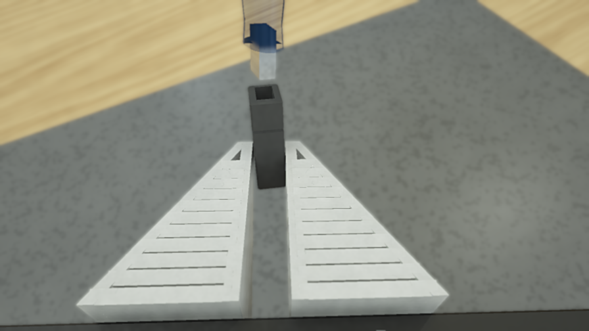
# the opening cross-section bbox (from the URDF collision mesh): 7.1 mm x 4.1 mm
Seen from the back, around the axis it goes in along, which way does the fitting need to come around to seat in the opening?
Clockwise

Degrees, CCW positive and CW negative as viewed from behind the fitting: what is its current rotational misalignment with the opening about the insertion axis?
13°

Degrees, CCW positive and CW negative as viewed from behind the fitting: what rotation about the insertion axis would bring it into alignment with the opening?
-13°

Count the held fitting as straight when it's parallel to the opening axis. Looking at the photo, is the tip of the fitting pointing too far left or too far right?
It's pointing too far left.

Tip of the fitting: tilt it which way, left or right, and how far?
4° to the right

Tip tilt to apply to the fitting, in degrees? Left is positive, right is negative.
-4°

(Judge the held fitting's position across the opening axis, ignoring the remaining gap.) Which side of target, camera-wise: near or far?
Near.

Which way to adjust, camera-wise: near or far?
Far.

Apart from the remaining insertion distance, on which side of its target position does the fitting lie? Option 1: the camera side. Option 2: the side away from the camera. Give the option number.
1
